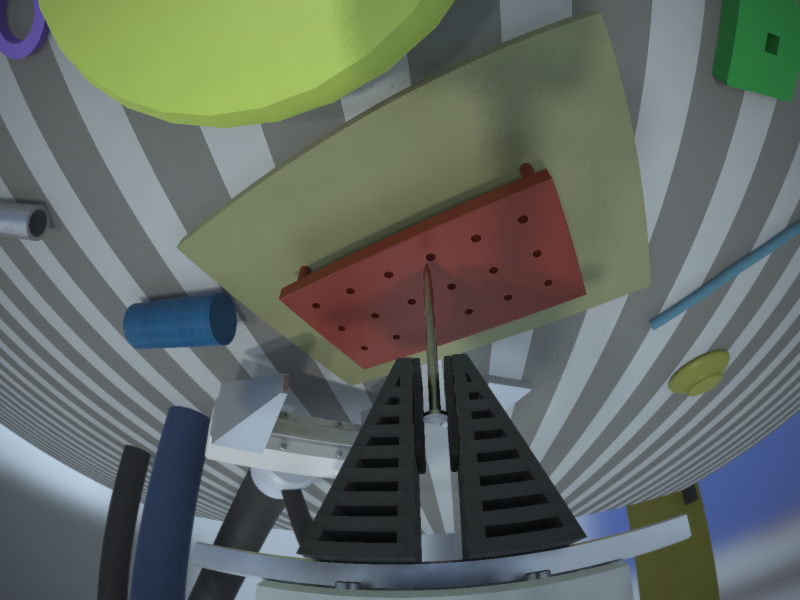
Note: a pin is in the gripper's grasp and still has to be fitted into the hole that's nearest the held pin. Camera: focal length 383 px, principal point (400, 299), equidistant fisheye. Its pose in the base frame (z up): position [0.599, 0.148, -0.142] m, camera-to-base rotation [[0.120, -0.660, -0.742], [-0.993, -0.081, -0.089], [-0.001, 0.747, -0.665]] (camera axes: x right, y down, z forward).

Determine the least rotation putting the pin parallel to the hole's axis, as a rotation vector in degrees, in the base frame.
[0, 0, 0]
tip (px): (426, 263)
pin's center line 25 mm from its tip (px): (430, 323)
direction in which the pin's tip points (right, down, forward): [0.00, -0.75, 0.66]
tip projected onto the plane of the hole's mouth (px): (426, 257)

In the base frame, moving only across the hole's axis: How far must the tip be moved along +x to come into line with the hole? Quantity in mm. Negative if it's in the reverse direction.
0
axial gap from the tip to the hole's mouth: 3 mm
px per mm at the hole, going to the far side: 2.2
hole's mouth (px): (430, 257)

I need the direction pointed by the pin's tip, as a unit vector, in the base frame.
[0.00, 0.00, -1.00]
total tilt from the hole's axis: 0 deg
